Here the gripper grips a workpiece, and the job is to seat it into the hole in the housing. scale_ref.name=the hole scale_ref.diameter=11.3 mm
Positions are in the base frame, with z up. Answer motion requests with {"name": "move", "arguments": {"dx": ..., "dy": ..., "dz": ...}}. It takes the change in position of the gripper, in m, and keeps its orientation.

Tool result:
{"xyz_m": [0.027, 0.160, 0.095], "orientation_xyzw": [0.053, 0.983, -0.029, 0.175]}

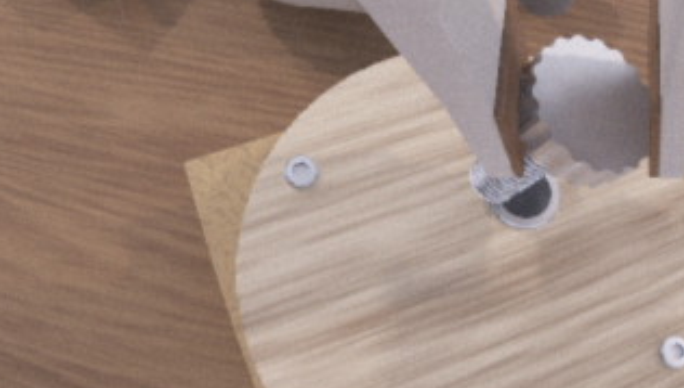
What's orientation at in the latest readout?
[0.053, 0.983, -0.029, 0.175]
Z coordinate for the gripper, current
0.095 m
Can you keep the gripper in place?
{"name": "move", "arguments": {"dx": 0.000, "dy": 0.000, "dz": 0.000}}
